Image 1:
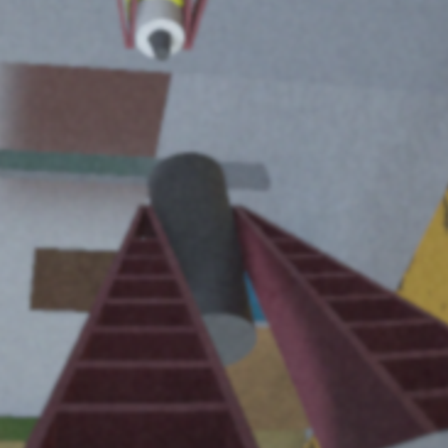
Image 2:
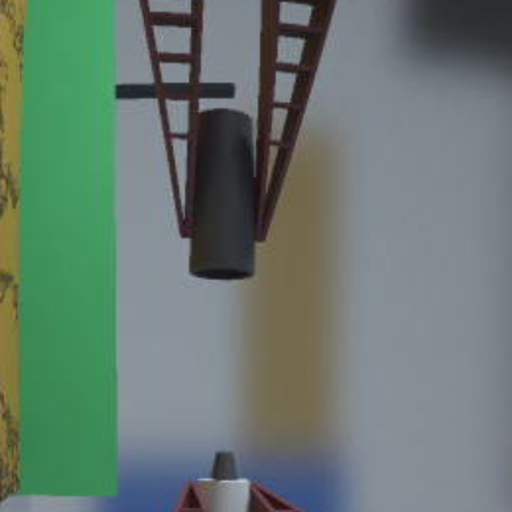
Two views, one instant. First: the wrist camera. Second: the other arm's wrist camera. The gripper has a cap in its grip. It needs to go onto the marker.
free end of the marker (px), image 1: (162, 54)
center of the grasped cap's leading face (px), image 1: (186, 181)
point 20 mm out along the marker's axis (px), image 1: (168, 99)
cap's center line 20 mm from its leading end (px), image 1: (195, 240)
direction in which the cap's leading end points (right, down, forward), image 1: [0.02, -0.64, 0.77]
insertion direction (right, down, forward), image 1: [0.02, -0.71, 0.71]
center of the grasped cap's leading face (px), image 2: (222, 274)
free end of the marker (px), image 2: (224, 451)
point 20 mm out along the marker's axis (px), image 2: (226, 381)
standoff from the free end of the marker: 51.1 mm
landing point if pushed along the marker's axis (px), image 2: (220, 451)
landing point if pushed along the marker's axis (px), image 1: (167, 52)
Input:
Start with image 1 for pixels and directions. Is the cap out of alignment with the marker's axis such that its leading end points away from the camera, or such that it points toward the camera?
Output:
away
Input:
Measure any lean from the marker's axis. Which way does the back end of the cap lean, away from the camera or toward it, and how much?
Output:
Toward the camera, 5 degrees.
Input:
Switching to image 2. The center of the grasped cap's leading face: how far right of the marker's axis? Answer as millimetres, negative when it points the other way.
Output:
-1.3
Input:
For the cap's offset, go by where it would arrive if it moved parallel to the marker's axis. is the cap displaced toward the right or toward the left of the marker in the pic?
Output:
toward the left
